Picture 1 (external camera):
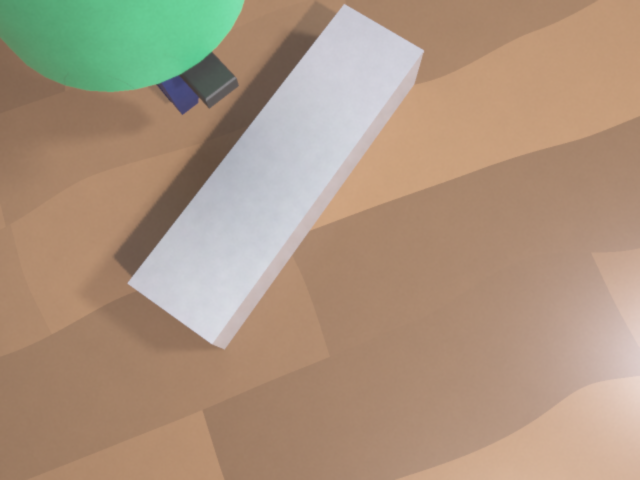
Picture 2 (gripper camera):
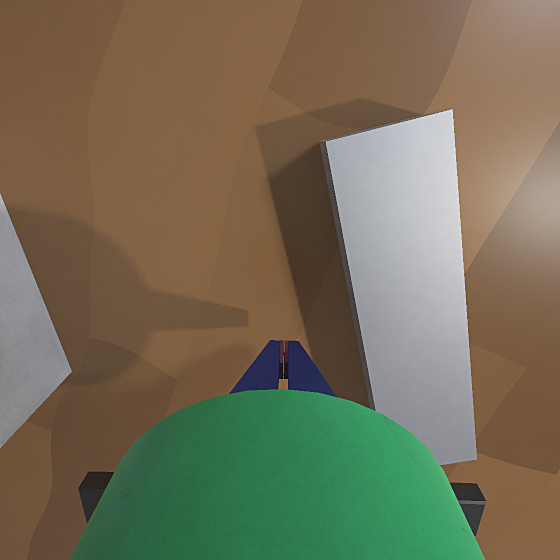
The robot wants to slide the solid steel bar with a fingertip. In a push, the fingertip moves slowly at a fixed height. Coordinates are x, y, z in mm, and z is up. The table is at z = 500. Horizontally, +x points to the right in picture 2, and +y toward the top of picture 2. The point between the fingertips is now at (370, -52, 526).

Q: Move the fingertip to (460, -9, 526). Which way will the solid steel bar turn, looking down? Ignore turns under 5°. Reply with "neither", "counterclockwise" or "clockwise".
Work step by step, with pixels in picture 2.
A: The push goes from (284, 348) to (507, 257).
In picture 2, it goes mostly right.
The center of mass is at (403, 310). Projected to the push's height, it's at (410, 321).
The push's line passes above the center of mass.
Pushing right, above the center of mass, turns it clockwise.
Answer: clockwise

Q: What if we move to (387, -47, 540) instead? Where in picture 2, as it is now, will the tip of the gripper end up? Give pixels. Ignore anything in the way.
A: (325, 355)
